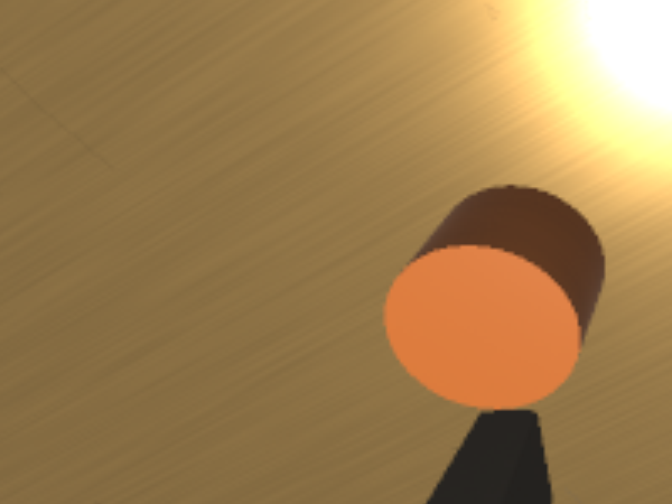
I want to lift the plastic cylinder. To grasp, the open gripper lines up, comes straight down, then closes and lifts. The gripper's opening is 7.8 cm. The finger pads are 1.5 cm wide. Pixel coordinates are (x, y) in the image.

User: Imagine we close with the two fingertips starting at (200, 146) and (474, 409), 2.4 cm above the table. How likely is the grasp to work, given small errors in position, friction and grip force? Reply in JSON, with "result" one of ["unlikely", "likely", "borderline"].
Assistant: {"result": "unlikely"}
